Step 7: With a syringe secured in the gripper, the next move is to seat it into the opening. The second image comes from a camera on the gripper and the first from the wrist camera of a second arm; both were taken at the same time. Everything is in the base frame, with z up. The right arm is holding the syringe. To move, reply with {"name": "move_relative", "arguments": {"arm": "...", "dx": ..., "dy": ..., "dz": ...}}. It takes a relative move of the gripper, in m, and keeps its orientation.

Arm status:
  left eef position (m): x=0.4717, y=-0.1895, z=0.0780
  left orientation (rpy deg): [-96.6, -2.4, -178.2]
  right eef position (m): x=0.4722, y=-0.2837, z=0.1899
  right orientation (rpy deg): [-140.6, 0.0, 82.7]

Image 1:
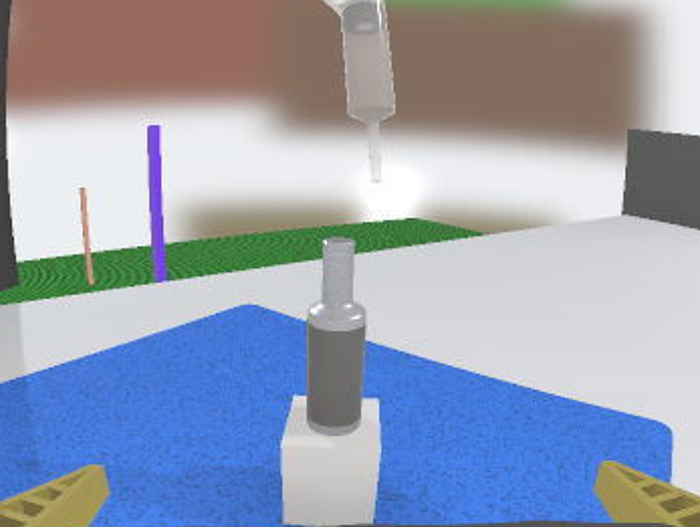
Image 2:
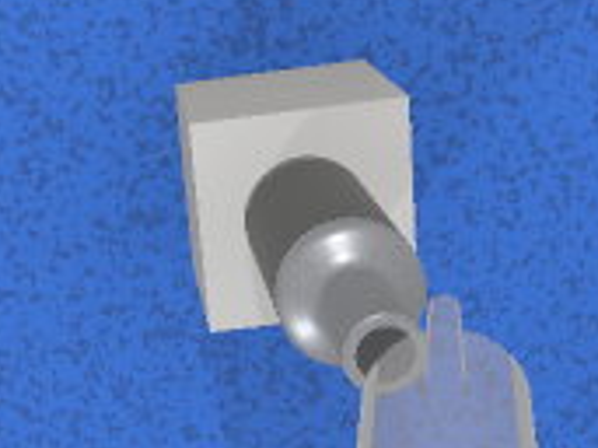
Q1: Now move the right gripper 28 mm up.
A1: {"name": "move_relative", "arguments": {"arm": "right", "dx": 0.0000, "dy": 0.0000, "dz": 0.0280}}
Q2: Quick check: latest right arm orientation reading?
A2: [-140.6, 0.0, 82.7]
